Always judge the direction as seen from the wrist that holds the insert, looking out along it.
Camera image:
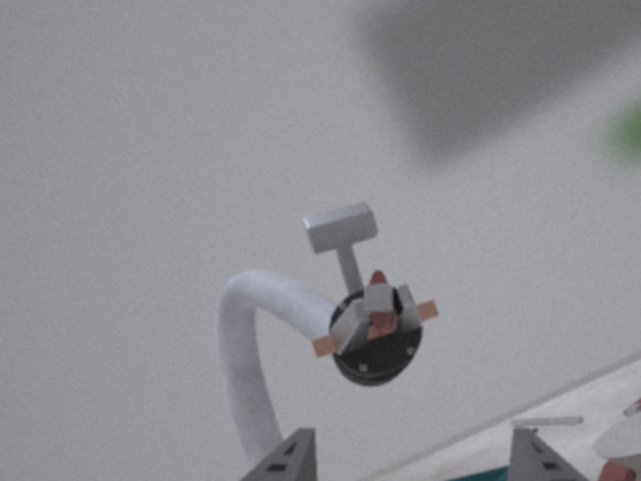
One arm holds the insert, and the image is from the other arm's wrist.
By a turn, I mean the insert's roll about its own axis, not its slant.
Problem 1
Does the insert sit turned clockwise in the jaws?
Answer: no
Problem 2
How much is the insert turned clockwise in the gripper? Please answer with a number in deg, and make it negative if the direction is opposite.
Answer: -17.3
